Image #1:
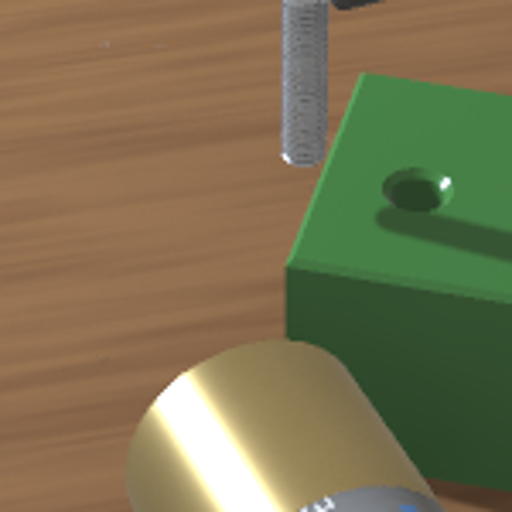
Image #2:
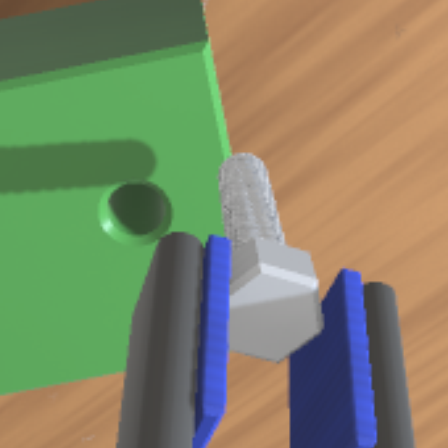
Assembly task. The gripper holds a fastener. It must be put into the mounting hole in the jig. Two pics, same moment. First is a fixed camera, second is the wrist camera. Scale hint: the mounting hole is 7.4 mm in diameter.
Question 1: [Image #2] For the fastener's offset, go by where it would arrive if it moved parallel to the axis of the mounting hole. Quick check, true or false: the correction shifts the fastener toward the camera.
False

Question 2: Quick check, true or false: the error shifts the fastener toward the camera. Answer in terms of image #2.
True

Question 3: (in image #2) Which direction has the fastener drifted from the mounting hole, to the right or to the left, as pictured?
It has drifted to the right.
